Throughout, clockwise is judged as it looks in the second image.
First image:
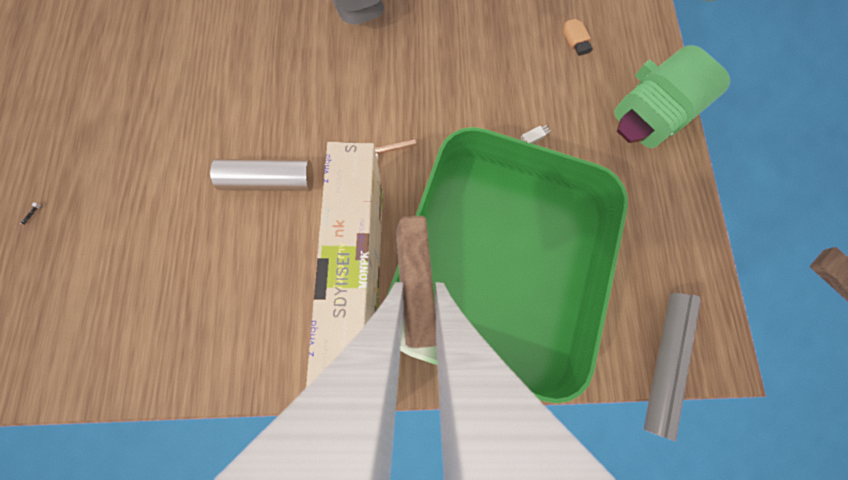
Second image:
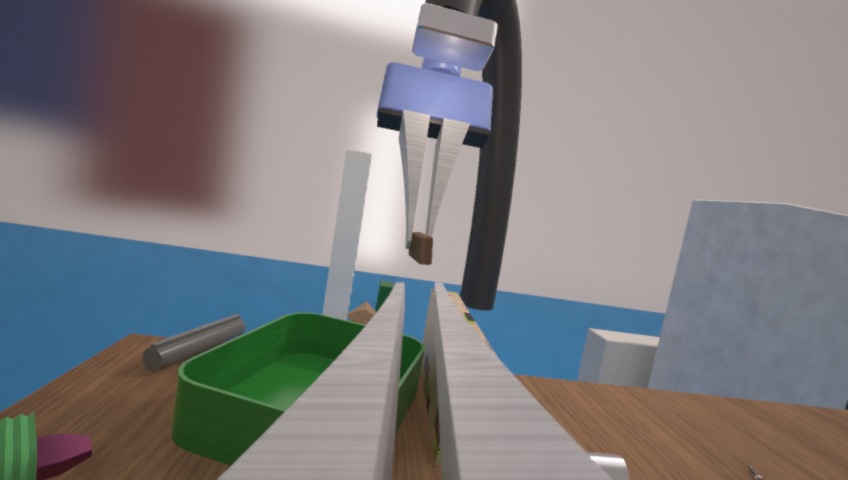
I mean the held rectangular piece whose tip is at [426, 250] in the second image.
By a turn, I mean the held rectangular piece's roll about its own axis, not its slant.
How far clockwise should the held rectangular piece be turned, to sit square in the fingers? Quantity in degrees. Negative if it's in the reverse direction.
+8
